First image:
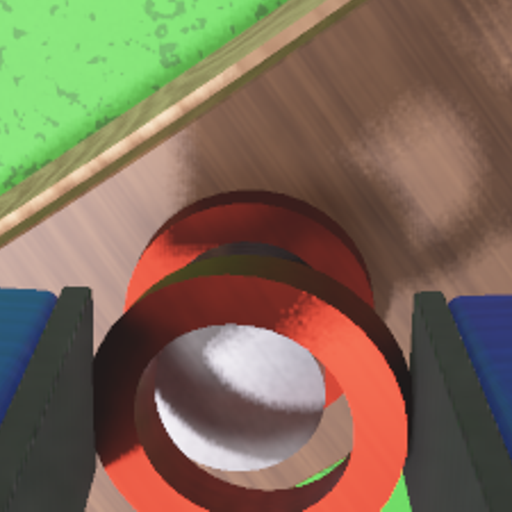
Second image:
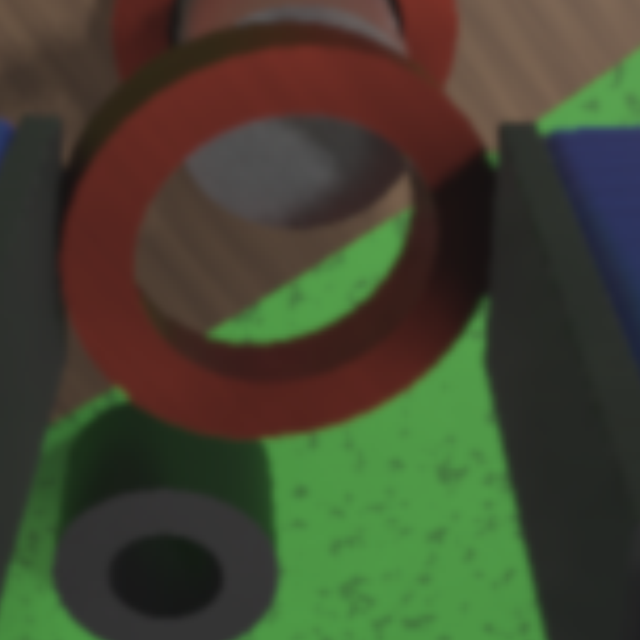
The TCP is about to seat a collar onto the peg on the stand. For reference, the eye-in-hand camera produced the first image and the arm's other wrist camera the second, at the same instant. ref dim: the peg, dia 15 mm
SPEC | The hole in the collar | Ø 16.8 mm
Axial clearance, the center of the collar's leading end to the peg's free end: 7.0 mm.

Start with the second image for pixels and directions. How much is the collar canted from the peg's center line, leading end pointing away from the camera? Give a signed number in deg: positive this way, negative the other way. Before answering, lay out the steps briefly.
Leading end at [268, 216]
10 mm back along its center line: [311, 294]
If it were straight, that would be at [276, 295]
The difference has a component of 5.1 px further from the camera
At about 16.55 px/mm, that's 5.1 / 16.55 = 0.3 mm
Its back end leans asin(0.3 / 10) = 2° that way, so its leading end points nearer to the camera
Answer: -2
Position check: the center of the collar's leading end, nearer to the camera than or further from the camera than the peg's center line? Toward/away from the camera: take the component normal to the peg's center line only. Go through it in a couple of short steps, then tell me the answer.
The second image: leading end at [268, 216], peg at [300, 120]
The first image: leading end at [257, 398], peg at [236, 396]
Let g be the gap along the axis, d the offset away from the second image's camera, and s the offset to the right in the second image
s ≈ -2.6 mm
In the second image it looks 5.3 mm out along the axis: 0.37 g + 0.93 d + 0.03 s = 5.3
In the first image it looks -0.1 mm out along the axis: 0.45 g - 0.86 d + 0.24 s = -0.1
Solving: g = 6.9 mm, d = 3.0 mm
Answer: further
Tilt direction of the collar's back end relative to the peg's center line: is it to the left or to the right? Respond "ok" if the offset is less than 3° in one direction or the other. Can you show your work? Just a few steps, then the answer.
Leading end at [268, 216]
10 mm back along its center line: [311, 294]
If it were straight, that would be at [276, 295]
The difference has a component of 34.3 px to the right
At about 19.56 px/mm, that's 34.3 / 19.56 = 1.8 mm
Its back end leans asin(1.8 / 10) = 10° that way, so its leading end points to the left
Answer: right
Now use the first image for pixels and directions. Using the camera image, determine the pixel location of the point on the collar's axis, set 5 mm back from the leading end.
[241, 426]
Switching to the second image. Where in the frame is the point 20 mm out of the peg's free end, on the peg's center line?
[324, 264]
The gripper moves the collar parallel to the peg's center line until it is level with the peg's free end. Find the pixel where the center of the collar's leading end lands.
[264, 169]
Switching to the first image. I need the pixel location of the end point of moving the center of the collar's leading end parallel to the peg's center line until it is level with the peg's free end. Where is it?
[262, 362]
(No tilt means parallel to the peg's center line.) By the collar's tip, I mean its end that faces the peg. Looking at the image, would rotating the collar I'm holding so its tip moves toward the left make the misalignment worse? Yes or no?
No
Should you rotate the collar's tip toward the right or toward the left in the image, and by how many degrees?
Toward the left, 10°
